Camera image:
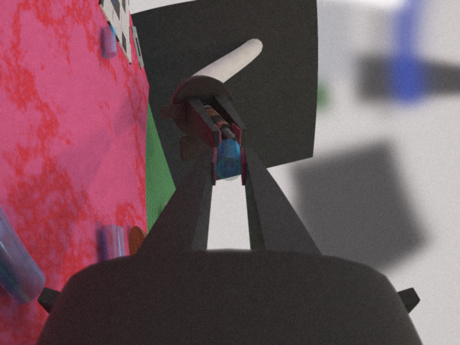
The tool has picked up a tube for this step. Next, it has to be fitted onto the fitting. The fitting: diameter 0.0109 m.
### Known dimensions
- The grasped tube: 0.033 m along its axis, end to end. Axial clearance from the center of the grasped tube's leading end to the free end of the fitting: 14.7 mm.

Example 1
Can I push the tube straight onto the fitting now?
No. Swing the tube's rear end 16.2 degrees to the right, pivoting on its leading end. Shift the tube 0.007 m to the right and 0.001 m toward the bottom of the picture. Then guide it straight on.
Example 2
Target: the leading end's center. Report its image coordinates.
[228, 148]
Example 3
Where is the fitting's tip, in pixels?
[232, 142]
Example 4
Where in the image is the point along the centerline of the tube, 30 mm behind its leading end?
[228, 167]
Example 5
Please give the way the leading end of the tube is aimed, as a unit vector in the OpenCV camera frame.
[-0.02, -0.46, 0.89]
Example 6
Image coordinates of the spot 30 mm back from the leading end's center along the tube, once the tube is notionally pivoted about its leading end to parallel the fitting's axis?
[242, 167]
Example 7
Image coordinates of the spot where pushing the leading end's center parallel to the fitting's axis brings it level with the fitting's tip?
[223, 141]
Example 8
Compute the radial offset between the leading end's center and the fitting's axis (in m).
0.007 m
